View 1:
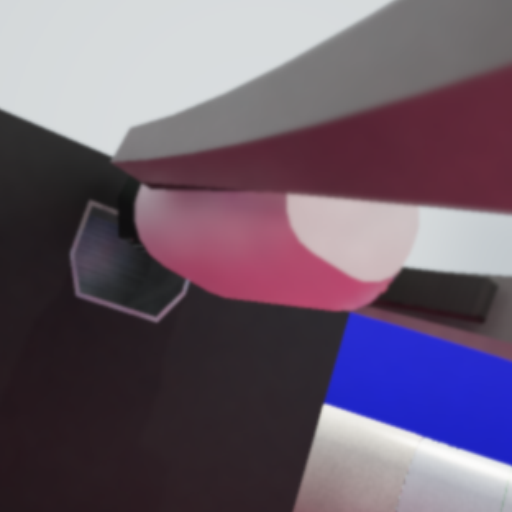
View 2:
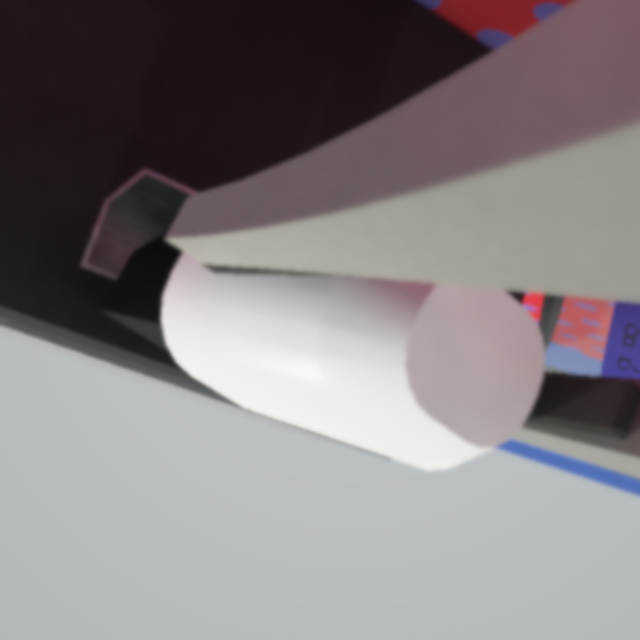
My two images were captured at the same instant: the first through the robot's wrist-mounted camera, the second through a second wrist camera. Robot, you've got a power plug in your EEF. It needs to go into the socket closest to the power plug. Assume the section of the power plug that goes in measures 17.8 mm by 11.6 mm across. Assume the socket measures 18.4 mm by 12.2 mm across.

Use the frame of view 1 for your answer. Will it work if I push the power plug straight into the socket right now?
No. Tilt the power plug's tail end 3 deg toward the bottom of the picture and 6 deg further from the camera, pivoting on its leading end. Roll it 10 deg anticlockwise, as seen from its tail end. Shift the power plug 7 mm toward the bottom of the picture and 1 mm nearer to the camera. Then push it straight in.
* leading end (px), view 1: (174, 222)
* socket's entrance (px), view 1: (132, 265)
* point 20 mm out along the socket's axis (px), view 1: (198, 278)
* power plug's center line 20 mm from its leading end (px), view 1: (237, 217)
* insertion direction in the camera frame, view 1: [-0.54, 0.02, 0.84]
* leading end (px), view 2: (189, 302)
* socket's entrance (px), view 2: (175, 242)
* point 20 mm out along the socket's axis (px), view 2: (254, 239)
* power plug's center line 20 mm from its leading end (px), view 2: (292, 323)
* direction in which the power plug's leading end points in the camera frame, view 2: [-0.61, -0.05, 0.79]
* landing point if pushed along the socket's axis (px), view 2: (157, 299)
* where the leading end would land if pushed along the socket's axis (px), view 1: (147, 219)
